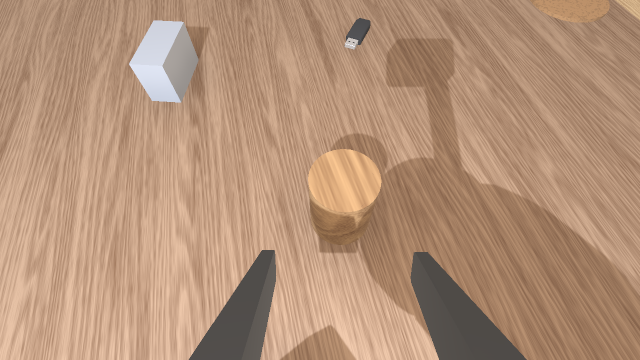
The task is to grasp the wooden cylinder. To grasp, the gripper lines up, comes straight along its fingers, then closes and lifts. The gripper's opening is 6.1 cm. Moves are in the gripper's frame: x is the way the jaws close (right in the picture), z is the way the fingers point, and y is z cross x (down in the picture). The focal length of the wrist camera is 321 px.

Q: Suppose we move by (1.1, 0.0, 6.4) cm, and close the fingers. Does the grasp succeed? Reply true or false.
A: false

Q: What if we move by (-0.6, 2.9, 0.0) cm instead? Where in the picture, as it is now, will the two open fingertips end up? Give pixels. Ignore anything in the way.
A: (266, 315) and (394, 317)

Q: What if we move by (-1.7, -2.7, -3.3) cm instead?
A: (204, 251) and (393, 253)

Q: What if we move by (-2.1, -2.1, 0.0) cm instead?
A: (225, 220) and (368, 221)

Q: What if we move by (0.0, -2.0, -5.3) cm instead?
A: (245, 313) and (469, 316)
